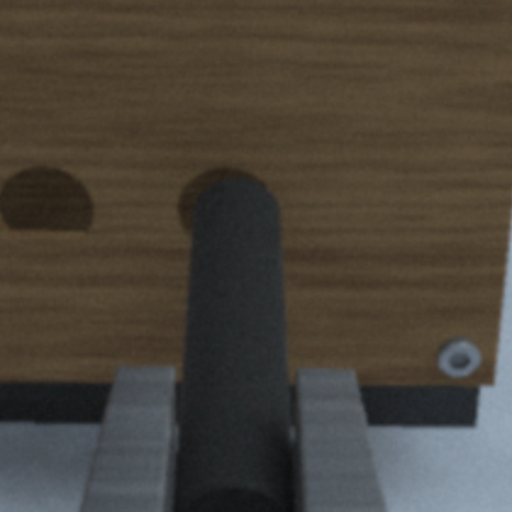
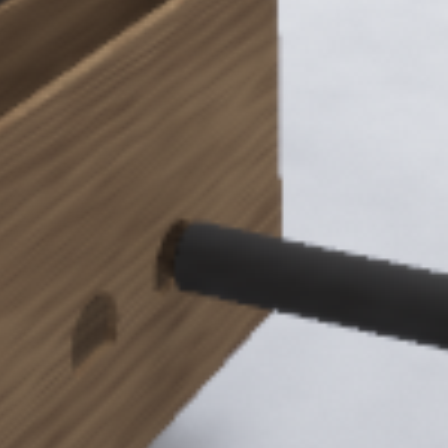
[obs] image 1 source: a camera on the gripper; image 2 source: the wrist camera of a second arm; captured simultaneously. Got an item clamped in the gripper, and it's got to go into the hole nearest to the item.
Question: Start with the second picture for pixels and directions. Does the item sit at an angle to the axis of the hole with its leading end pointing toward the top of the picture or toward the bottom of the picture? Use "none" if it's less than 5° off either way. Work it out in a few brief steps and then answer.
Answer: Leading end at x=188, y=256
30 mm back along its center line: x=374, y=297
If it were straight, that would be at x=374, y=297
The difference has a component of 0.0 px toward the bottom of the picture
At about 6.94 px/mm, that's 0.0 / 6.94 = 0.0 mm
Its rear end leans asin(0.0 / 30) = 0° that way
Answer: none
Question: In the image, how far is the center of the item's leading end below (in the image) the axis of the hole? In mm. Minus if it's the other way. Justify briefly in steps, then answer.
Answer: Leading end at x=188, y=256, hole at x=175, y=261
Gap along the axis ≈ 1.6 mm
Pushed straight in, it lands at x=179, y=254
Its miss has a component of 7.6 px toward the top of the picture
Scale that way ≈ 6.72 px/mm
Offset = 7.6 / 6.72 = 1.1 mm
Answer: -1.1
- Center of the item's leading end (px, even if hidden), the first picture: x=236, y=214
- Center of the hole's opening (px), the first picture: x=226, y=211
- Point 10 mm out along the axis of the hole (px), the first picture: x=225, y=250
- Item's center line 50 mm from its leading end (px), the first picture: x=234, y=464
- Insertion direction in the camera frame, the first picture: [0.01, -0.44, 0.90]
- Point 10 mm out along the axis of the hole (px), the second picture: x=235, y=274
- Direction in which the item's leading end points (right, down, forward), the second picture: [-0.93, -0.18, 0.31]
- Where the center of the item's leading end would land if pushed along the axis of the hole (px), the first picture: x=236, y=208
